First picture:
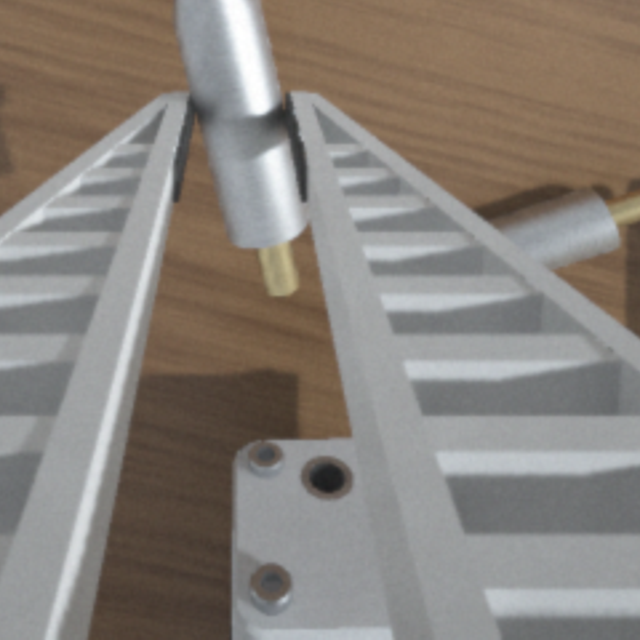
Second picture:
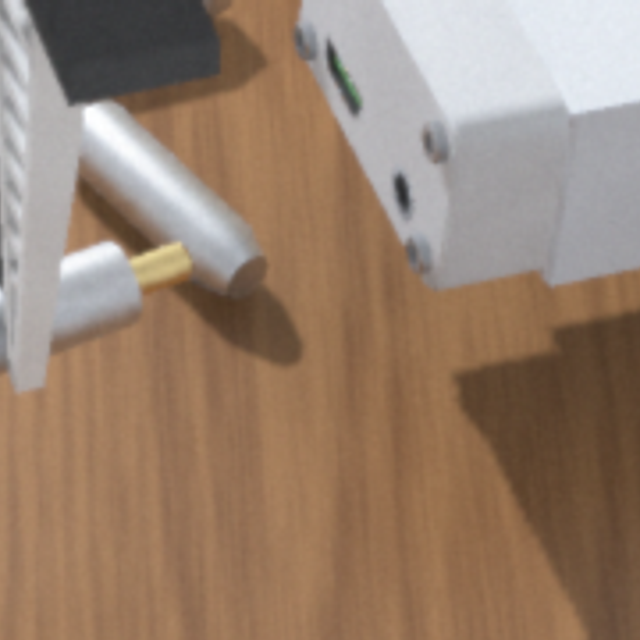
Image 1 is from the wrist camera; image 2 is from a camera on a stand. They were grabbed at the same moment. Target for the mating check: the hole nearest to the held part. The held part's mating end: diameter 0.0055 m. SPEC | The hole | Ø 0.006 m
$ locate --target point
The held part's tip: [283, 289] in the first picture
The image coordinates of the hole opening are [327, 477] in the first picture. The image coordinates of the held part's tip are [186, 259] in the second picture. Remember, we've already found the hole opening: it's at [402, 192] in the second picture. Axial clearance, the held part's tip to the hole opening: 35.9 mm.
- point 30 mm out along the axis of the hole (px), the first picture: [326, 312]
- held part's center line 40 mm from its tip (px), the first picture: [222, 37]
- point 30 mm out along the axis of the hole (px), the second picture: [208, 232]
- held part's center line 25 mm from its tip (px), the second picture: [33, 315]
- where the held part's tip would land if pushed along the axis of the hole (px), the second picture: [421, 210]
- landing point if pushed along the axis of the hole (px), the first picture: [286, 492]

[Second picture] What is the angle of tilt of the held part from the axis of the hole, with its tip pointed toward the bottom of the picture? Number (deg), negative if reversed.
-8

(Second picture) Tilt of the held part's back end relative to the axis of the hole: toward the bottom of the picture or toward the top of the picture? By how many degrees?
down, 8°

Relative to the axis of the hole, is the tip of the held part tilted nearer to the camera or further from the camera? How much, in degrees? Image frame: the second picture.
further, 9°

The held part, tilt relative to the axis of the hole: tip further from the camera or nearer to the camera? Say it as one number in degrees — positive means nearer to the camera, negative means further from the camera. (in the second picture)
-9

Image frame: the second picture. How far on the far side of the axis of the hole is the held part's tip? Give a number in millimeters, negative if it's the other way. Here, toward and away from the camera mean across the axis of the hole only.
-6.7

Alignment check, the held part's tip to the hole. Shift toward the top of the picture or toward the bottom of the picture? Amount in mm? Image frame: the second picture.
up, 3.0 mm

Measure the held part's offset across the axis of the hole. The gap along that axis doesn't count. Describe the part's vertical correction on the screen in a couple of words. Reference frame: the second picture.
Move it up

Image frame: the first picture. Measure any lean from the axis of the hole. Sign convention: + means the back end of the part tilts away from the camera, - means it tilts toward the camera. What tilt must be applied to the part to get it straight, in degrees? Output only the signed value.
+2
